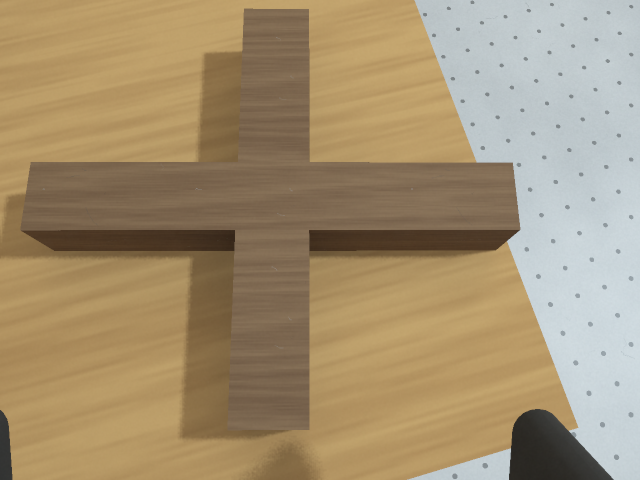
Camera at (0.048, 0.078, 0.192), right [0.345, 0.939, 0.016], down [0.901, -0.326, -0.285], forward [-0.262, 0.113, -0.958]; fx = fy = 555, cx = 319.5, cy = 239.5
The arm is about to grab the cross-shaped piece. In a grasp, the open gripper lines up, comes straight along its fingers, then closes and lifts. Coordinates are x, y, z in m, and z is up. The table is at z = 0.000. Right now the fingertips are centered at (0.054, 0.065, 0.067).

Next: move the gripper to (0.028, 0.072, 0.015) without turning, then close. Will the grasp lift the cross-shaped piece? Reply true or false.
true
